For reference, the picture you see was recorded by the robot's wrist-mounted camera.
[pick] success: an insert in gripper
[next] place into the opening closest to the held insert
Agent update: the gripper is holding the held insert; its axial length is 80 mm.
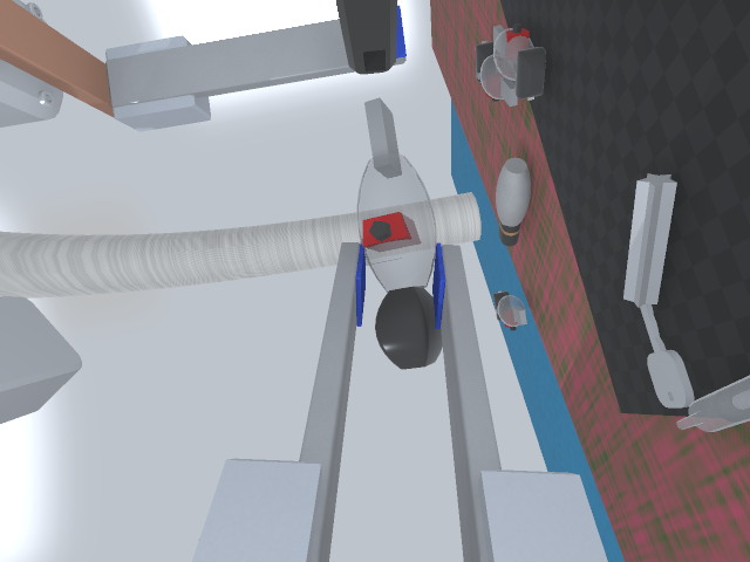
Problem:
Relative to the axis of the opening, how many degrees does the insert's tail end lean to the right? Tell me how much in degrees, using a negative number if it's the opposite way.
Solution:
3.7

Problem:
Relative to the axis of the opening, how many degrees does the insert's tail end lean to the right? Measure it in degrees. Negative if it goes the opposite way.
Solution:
3.7
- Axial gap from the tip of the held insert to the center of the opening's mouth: 16 mm

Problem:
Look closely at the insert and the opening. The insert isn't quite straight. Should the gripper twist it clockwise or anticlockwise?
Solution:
clockwise
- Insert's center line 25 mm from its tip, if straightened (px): [385, 187]
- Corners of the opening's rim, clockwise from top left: [362, 52], [385, 49], [385, 69], [365, 71]
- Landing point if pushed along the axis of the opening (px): [374, 57]
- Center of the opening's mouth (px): [374, 61]

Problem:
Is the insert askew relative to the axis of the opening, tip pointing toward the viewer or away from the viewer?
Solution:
Away

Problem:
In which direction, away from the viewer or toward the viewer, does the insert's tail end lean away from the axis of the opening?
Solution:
Toward
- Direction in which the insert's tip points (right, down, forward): [-0.15, -0.98, 0.11]

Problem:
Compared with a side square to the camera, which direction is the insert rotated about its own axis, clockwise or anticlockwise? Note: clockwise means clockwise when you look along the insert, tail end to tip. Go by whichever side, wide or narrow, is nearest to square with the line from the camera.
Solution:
Anticlockwise
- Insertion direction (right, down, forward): [-0.09, -1.00, 0.00]
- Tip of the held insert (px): [378, 107]
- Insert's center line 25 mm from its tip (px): [390, 184]

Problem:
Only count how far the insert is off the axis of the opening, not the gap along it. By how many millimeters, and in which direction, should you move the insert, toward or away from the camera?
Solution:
3 mm away from the camera

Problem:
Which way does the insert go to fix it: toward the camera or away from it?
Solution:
Away from the camera, 3 mm.
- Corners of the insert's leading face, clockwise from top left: [364, 102], [379, 97], [391, 112], [378, 116]

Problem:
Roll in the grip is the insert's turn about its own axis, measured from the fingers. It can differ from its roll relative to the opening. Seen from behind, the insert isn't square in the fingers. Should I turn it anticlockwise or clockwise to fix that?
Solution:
clockwise

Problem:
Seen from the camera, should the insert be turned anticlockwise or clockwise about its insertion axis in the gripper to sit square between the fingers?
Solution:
Clockwise
